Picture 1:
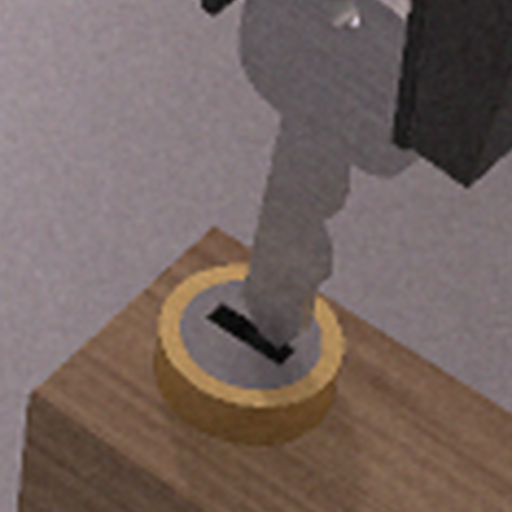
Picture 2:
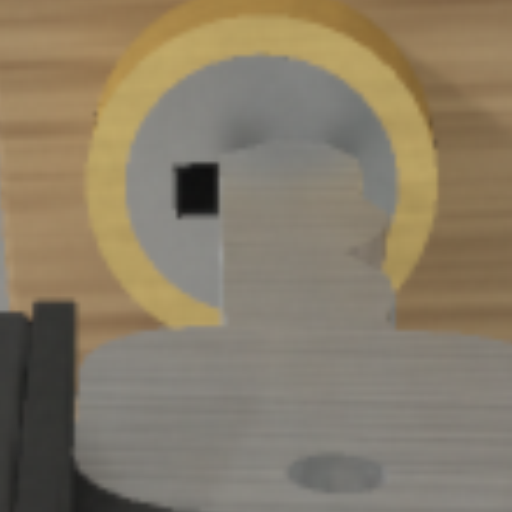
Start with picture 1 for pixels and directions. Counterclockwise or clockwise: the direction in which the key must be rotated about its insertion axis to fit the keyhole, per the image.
counterclockwise

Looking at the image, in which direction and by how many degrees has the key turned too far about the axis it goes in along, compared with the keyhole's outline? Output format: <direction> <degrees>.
clockwise 5

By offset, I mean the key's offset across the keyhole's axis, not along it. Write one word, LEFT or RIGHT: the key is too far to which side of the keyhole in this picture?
RIGHT

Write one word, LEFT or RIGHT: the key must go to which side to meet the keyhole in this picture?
LEFT

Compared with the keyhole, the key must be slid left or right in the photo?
Left

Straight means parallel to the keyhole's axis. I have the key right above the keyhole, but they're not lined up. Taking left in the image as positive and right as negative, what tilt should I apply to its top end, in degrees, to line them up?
2°
